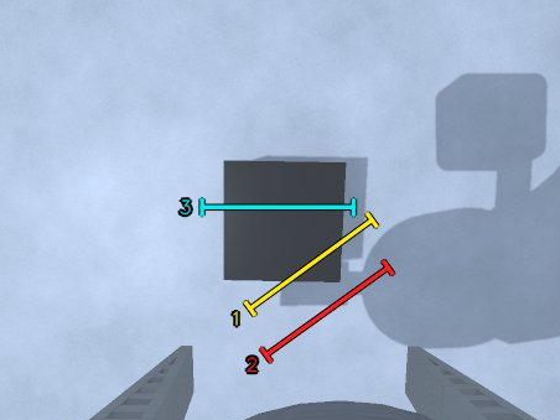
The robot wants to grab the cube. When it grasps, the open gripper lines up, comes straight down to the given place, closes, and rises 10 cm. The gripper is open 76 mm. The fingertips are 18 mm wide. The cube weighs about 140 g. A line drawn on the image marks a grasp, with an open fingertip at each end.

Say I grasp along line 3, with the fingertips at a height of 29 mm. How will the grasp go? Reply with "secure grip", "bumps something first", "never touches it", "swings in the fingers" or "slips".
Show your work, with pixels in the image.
Open fingertips: [202, 207] and [353, 207]
Way in: clear.
The fingers overlap it by 25 mm from their tips.
Width at the pads: 53 mm
Once gripped, the pads press on it head-on.
Weight: about 140 g
Center of mass: [282, 218], 6 mm horizontally from the middle of where it's gripped
The pads can hold that.
Answer: secure grip
